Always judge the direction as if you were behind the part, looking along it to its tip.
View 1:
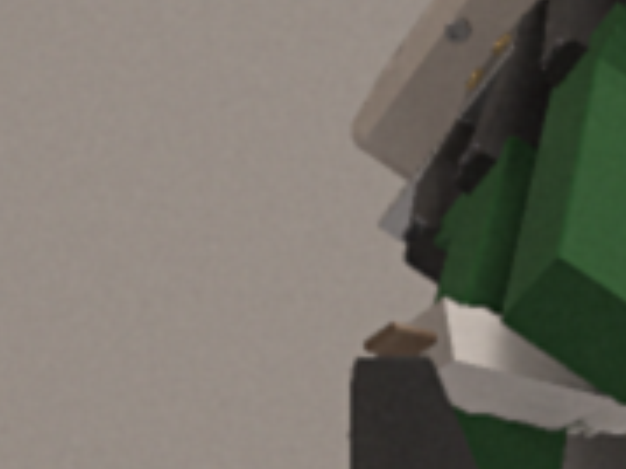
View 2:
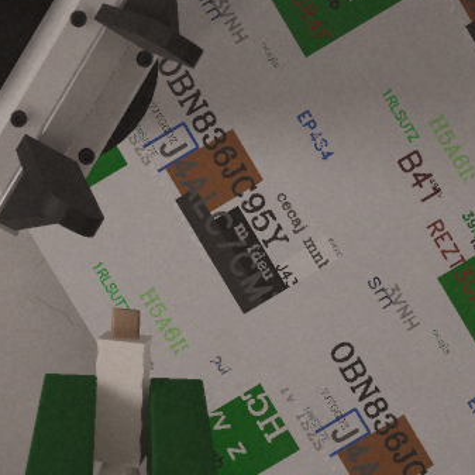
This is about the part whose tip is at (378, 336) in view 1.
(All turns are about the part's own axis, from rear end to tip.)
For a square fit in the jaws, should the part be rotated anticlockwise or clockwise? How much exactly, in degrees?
16 degrees clockwise
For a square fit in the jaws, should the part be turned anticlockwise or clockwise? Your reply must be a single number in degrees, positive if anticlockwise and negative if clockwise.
-16
